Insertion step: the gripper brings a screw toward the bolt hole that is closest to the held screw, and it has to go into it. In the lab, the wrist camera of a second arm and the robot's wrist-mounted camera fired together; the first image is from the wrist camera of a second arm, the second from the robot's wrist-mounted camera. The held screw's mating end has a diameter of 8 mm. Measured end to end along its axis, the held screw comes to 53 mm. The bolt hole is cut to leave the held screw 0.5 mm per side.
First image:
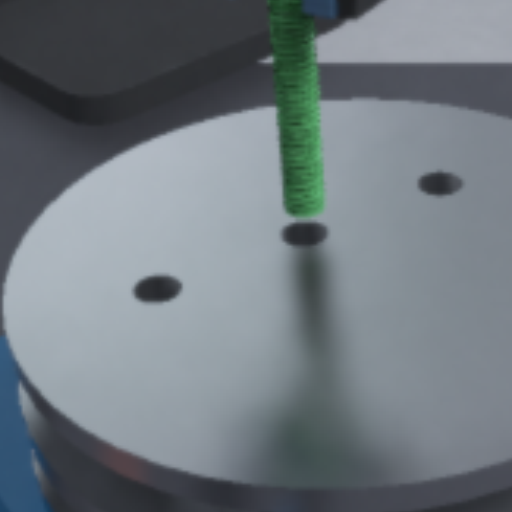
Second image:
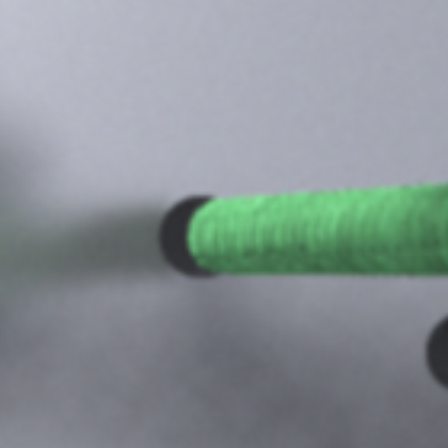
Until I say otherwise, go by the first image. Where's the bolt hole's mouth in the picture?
(304, 233)
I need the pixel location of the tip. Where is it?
(304, 208)
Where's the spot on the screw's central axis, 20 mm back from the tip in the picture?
(298, 112)
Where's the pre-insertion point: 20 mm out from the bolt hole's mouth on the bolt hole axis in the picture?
(298, 139)
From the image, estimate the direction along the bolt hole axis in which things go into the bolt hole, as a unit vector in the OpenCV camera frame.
[0.04, 0.80, 0.60]
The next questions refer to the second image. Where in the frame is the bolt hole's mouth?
(201, 236)
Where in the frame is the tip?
(224, 236)
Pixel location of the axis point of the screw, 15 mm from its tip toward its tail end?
(322, 233)
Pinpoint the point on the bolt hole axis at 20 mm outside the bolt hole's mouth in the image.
(327, 231)
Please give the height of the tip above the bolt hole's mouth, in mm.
5
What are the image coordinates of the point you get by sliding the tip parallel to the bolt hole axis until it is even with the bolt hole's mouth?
(195, 237)
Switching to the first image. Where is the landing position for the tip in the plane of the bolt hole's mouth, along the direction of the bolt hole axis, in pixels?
(306, 231)
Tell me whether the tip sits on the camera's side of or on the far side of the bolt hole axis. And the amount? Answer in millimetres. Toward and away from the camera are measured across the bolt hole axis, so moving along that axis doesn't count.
1 mm to the far side
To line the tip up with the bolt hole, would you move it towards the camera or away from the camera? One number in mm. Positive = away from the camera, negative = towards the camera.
-1
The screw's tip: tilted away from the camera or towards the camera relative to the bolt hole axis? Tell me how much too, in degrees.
0 degrees
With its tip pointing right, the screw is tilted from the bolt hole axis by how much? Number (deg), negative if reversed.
0
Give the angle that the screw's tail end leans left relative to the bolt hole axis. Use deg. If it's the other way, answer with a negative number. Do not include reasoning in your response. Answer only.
0
